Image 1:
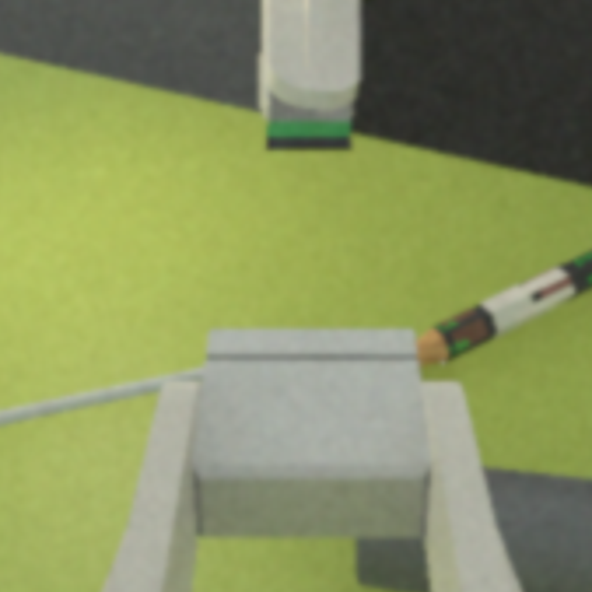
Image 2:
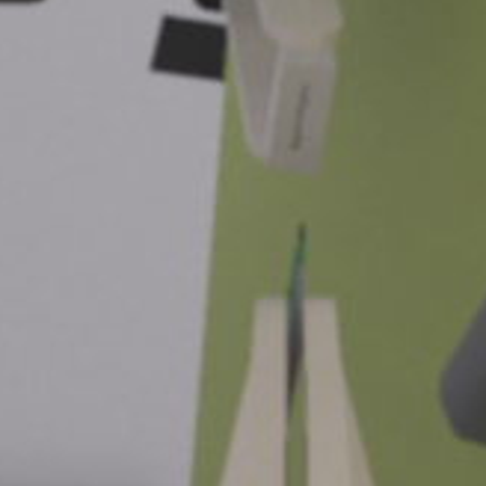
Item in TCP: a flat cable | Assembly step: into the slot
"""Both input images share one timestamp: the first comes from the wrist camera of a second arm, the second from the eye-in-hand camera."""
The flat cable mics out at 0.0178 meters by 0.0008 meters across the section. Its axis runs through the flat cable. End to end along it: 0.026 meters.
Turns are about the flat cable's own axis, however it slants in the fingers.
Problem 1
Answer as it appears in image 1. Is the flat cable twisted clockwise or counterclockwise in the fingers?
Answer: Counterclockwise
